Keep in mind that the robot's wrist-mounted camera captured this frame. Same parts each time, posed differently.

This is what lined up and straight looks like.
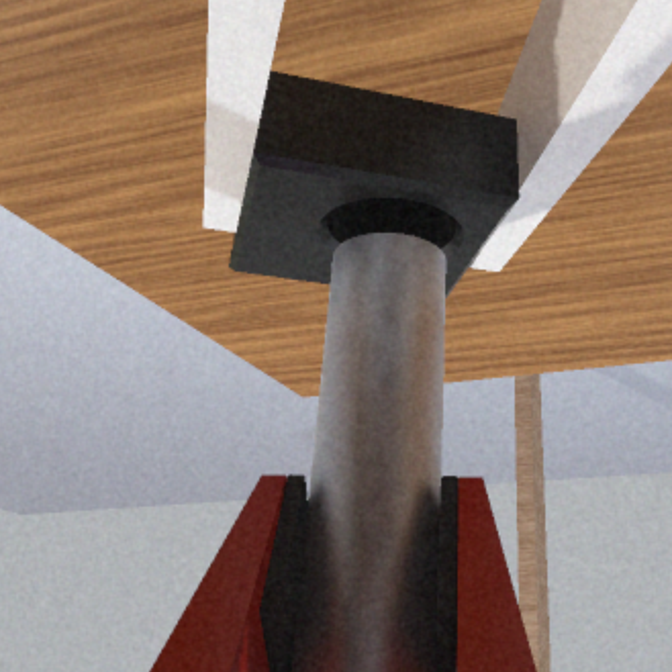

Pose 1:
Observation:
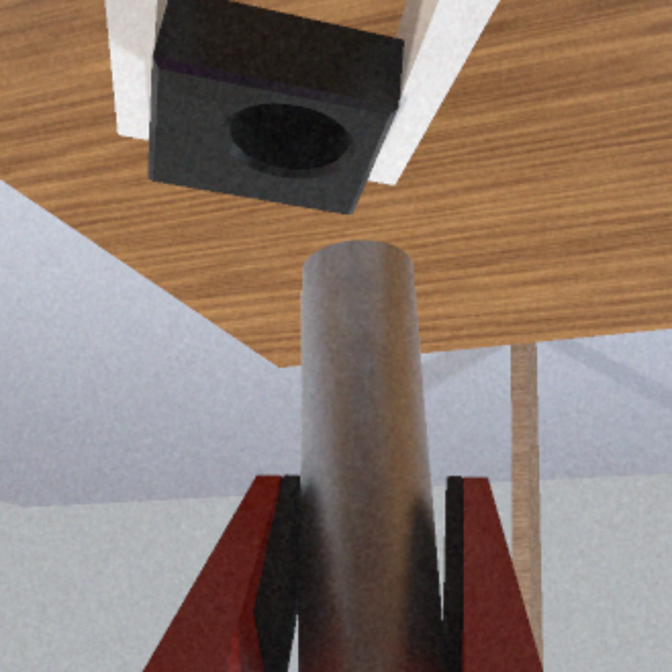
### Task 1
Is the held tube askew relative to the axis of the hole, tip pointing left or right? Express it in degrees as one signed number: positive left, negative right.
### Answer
+6
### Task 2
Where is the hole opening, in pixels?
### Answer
(288, 143)

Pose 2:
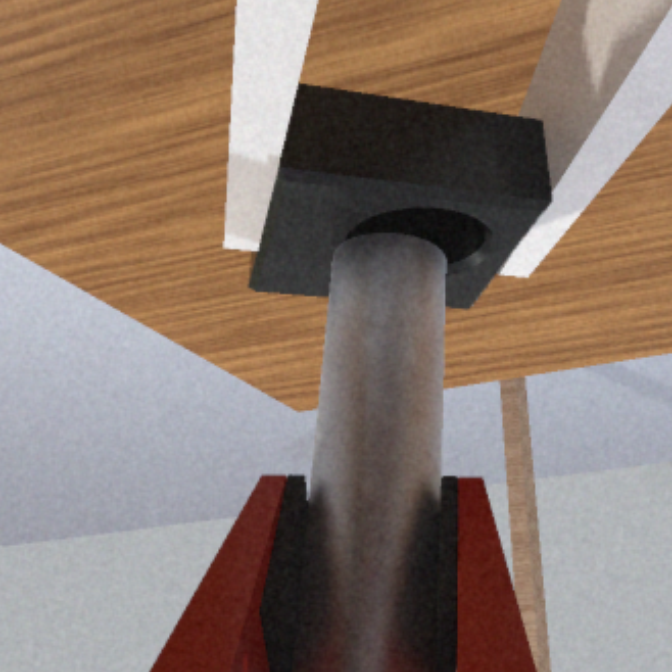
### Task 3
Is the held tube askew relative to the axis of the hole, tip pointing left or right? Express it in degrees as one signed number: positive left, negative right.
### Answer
-3
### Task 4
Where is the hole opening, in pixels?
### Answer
(419, 245)

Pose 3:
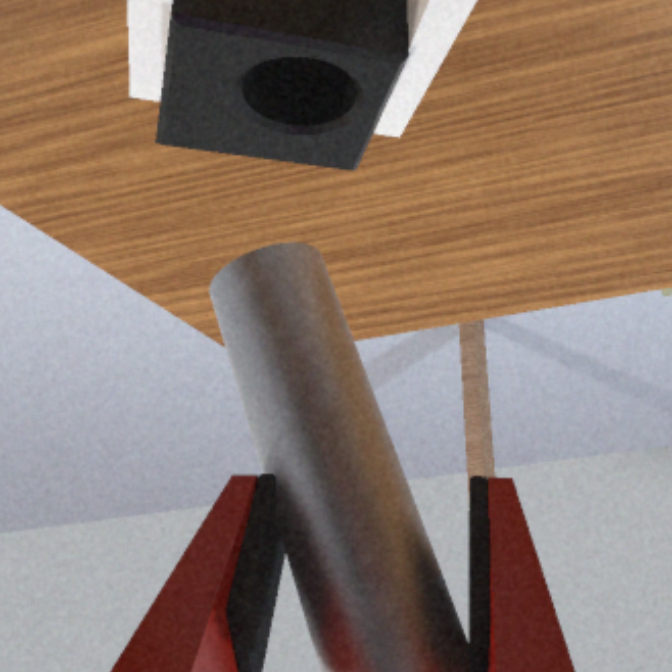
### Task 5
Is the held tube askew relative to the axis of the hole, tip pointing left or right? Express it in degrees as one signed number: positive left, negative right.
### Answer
+19
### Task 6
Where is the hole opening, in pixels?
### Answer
(299, 98)

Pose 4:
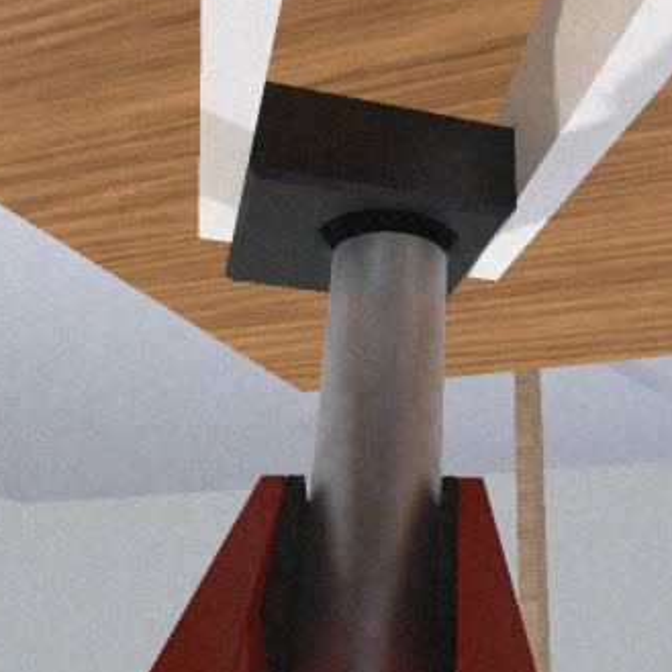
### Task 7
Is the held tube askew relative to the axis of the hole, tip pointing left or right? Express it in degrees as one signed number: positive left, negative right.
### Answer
0
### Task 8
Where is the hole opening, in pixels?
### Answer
(387, 245)

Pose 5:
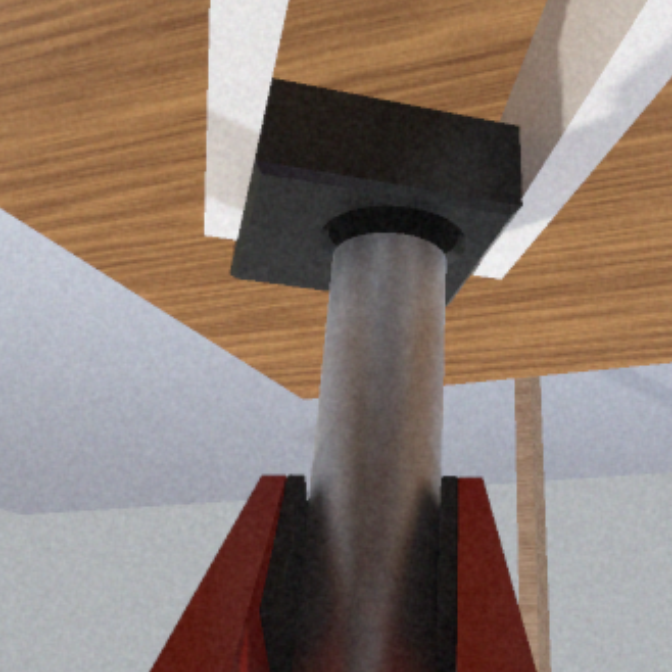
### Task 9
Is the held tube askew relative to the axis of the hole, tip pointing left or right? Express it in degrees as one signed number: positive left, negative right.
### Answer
0
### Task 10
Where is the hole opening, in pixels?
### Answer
(393, 242)

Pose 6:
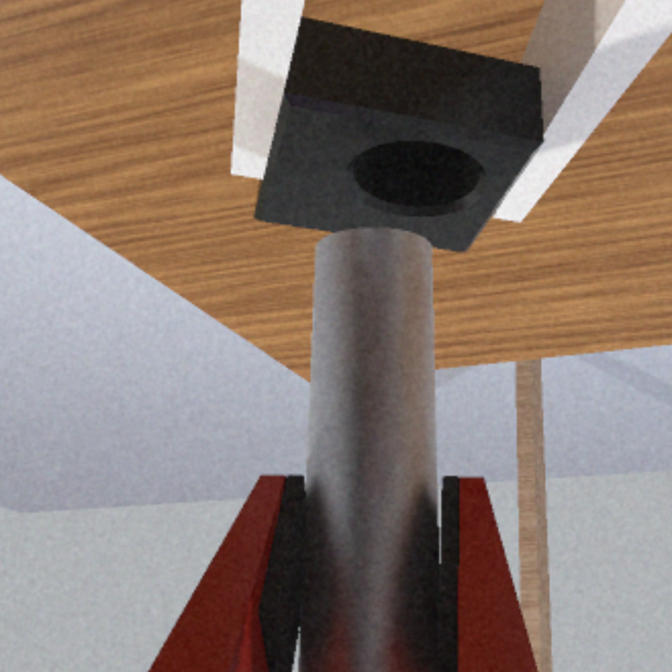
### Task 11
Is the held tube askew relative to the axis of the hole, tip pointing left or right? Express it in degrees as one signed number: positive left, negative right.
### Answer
+3
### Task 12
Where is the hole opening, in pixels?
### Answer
(416, 181)

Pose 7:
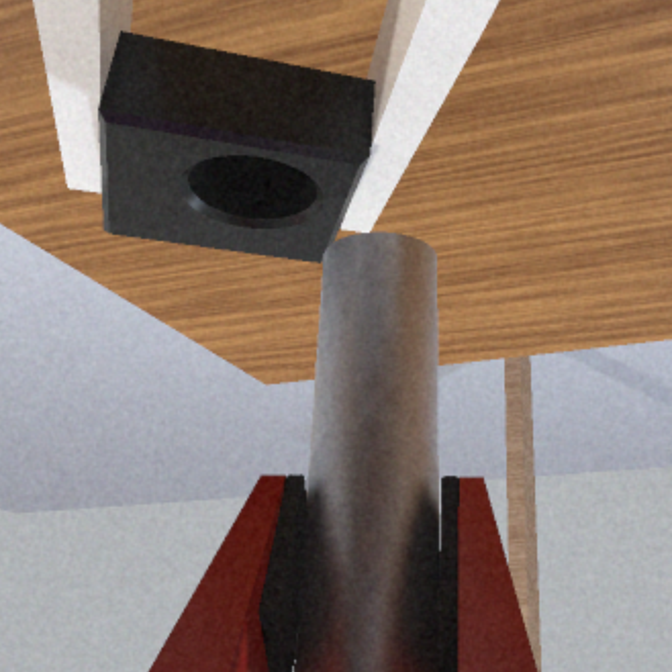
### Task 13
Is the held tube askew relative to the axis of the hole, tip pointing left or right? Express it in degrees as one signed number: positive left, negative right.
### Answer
+1
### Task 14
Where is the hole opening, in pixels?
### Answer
(252, 194)
